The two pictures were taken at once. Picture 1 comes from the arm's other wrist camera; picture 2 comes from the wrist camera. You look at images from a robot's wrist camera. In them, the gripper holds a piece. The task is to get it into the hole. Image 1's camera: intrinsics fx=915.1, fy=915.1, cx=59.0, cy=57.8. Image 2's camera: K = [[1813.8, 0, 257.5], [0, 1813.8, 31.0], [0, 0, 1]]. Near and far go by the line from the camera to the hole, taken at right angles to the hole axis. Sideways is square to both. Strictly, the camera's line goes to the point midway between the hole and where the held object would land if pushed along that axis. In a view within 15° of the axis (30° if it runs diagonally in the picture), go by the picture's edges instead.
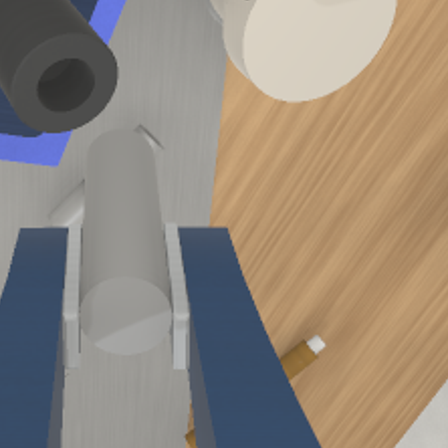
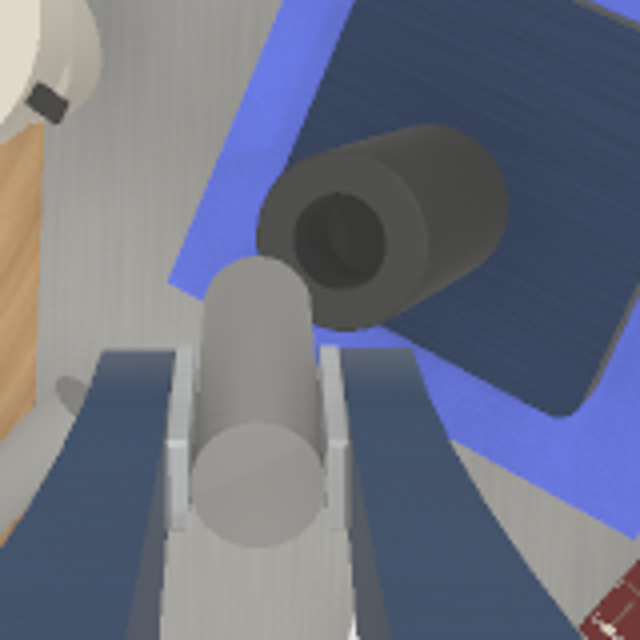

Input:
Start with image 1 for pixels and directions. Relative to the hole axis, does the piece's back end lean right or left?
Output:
left

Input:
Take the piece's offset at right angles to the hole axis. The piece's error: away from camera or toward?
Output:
Toward the camera.

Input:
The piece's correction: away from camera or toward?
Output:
Away from the camera.

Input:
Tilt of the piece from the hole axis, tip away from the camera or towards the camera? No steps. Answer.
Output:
away

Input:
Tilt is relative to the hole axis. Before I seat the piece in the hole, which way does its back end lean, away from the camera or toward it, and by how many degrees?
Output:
Toward the camera, by 19 degrees.
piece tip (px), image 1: [120, 160]
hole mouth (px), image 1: [66, 85]
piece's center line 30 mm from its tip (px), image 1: [124, 272]
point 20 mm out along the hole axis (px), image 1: [109, 146]
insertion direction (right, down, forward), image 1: [-0.34, -0.46, 0.82]
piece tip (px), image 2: [257, 307]
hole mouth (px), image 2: [339, 241]
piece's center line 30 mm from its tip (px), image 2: [257, 438]
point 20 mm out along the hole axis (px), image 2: [273, 269]
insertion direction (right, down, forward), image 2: [0.37, -0.03, 0.93]
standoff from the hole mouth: 27.2 mm
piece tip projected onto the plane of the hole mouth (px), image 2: [348, 264]
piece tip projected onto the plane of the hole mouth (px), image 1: [59, 74]
